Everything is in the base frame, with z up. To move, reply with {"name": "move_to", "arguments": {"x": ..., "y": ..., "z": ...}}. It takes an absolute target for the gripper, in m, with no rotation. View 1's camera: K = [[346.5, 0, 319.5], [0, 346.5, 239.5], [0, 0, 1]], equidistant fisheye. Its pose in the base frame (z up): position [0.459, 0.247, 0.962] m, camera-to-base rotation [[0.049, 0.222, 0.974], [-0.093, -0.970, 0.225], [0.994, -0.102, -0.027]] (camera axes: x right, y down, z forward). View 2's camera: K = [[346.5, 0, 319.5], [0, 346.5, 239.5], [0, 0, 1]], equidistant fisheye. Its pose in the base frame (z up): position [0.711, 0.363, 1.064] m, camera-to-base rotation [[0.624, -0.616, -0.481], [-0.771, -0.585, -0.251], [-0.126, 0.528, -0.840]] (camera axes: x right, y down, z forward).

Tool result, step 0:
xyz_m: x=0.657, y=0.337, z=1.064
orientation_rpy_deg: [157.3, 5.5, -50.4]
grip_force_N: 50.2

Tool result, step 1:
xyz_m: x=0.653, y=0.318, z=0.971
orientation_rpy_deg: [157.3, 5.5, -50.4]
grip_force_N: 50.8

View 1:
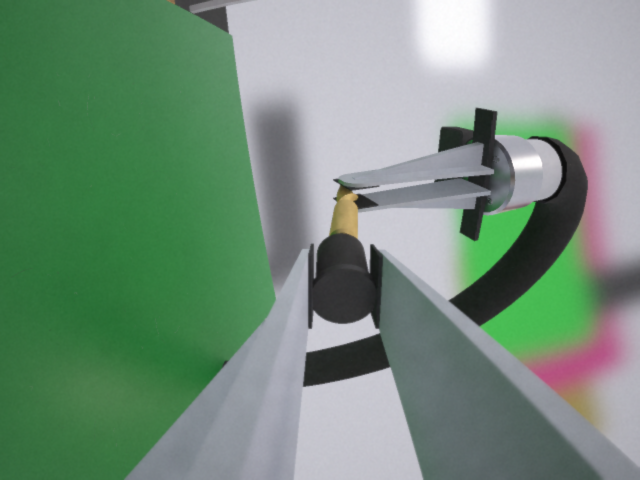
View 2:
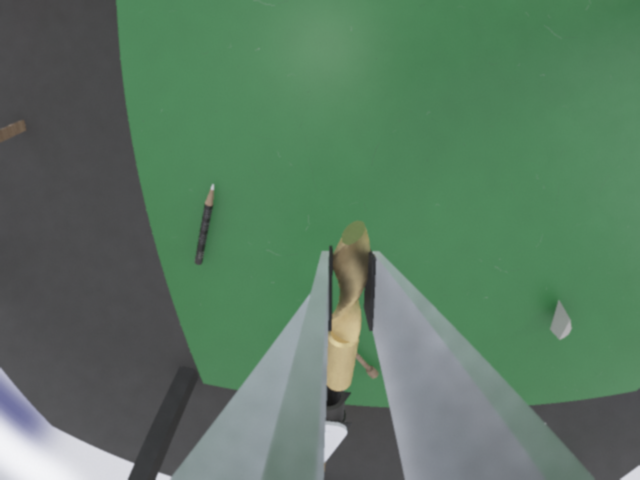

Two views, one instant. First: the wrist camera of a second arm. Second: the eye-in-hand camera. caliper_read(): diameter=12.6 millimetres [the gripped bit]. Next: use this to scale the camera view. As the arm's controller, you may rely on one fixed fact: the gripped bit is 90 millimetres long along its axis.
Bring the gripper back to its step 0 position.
{"name": "move_to", "arguments": {"x": 0.657, "y": 0.337, "z": 1.064}}
